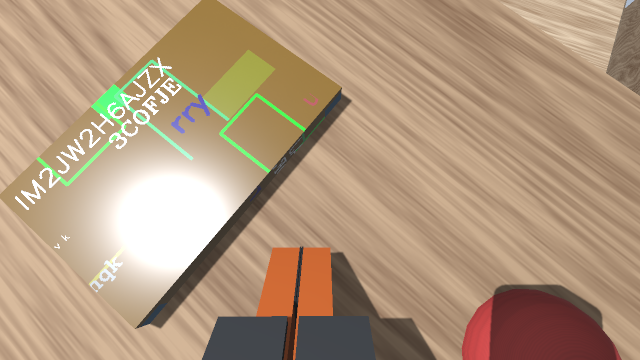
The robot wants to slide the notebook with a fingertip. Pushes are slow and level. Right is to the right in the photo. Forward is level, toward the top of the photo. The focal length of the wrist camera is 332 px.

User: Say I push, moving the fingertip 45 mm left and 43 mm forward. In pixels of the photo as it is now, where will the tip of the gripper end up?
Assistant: [209, 171]

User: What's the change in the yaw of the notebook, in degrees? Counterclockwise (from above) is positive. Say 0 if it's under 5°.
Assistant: 0
